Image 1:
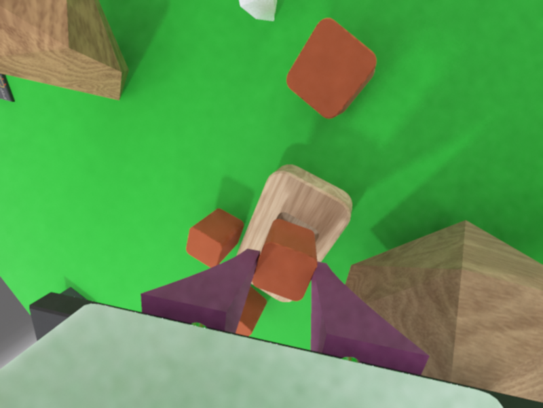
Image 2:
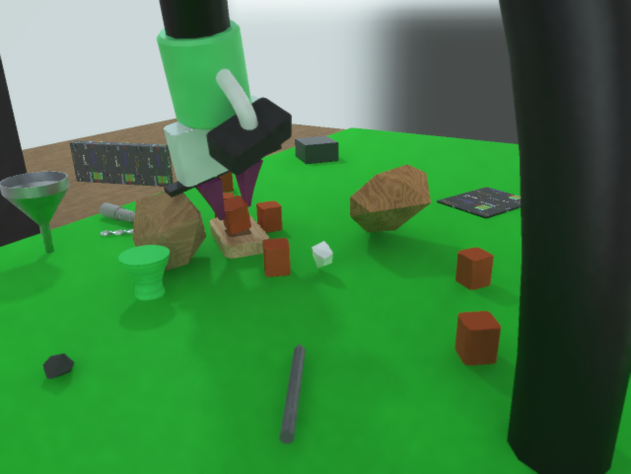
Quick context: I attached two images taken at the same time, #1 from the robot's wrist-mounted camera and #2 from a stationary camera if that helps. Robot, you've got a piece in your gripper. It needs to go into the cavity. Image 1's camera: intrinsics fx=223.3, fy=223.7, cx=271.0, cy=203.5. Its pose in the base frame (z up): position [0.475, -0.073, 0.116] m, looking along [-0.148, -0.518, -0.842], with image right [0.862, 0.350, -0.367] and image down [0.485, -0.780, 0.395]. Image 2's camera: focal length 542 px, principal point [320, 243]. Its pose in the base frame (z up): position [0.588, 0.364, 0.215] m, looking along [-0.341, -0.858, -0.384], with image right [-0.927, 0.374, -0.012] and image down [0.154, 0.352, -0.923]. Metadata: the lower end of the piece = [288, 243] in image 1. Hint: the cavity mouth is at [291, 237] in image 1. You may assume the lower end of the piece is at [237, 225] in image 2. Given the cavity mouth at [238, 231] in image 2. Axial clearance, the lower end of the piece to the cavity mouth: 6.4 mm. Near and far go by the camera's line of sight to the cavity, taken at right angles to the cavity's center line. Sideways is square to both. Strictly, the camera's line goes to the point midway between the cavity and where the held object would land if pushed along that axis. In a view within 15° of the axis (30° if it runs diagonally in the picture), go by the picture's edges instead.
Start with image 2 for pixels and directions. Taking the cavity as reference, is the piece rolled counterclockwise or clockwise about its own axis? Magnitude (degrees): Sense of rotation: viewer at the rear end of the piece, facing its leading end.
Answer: 7 degrees counterclockwise
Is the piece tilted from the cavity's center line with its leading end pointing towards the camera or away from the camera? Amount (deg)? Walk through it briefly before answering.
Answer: If it were straight, the piece would be seen about 70° from end-on
It's seen about 55° from end-on
Its rear end leans 70 - 55 = 15° towards the camera, so its leading end points away from the camera
Answer: 15 degrees away
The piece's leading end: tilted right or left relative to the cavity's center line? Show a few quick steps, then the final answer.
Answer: Leading end at [237, 225]
20 mm back along its center line: [234, 209]
If it were straight, that would be at [236, 207]
The difference has a component of 2.0 px left
At about 1.01 px/mm, that's 2.0 / 1.01 = 2.0 mm
Its rear end leans asin(2.0 / 20) = 6° that way, so its leading end points right
Answer: Right
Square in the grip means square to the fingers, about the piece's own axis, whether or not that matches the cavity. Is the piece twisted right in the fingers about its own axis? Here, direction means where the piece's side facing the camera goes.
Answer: No
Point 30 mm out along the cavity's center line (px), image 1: [272, 272]
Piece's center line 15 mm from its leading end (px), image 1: [285, 257]
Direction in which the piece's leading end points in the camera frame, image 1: [0.14, -0.28, 0.95]
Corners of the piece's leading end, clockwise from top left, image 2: [223, 224], [243, 216], [252, 227], [231, 235]
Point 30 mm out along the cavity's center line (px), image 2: [236, 203]
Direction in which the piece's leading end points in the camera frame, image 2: [0.07, 0.79, 0.61]
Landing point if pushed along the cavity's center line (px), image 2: [238, 231]
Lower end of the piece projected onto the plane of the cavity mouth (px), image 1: [291, 236]
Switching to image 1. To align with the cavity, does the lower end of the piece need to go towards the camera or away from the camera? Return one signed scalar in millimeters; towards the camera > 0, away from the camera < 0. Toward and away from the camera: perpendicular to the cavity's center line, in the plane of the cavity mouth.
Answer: -0.1
